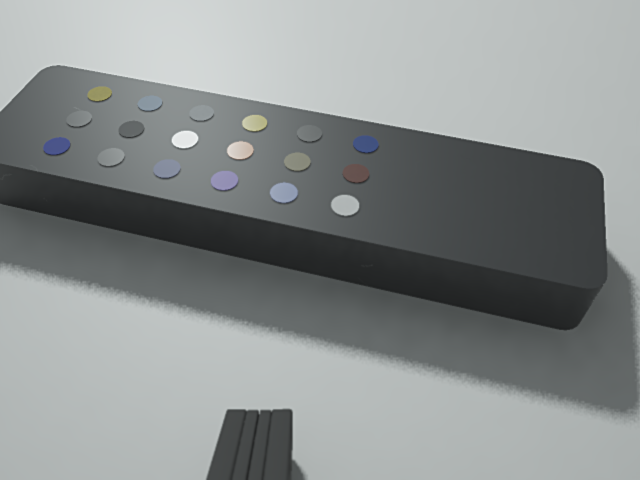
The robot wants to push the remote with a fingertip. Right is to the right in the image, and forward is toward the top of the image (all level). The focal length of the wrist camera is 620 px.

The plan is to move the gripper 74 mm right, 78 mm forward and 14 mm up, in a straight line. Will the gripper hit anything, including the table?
Yes.

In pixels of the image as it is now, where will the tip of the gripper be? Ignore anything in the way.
(541, 140)

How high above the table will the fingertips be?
18 mm

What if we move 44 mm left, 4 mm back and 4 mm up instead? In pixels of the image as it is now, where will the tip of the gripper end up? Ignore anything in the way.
(36, 439)

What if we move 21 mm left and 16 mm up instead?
(146, 395)

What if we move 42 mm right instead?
(459, 431)
